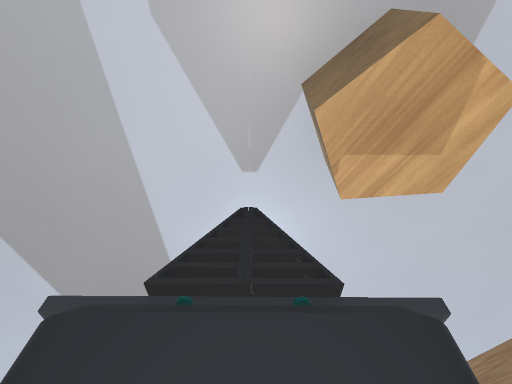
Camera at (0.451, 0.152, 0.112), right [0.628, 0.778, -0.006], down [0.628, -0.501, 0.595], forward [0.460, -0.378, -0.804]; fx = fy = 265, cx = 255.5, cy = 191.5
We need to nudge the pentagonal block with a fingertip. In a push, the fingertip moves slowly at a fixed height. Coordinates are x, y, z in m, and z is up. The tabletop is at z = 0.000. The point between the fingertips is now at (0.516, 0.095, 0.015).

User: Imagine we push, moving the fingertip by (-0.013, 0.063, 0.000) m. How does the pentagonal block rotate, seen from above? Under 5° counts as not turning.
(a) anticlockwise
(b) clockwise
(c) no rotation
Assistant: b
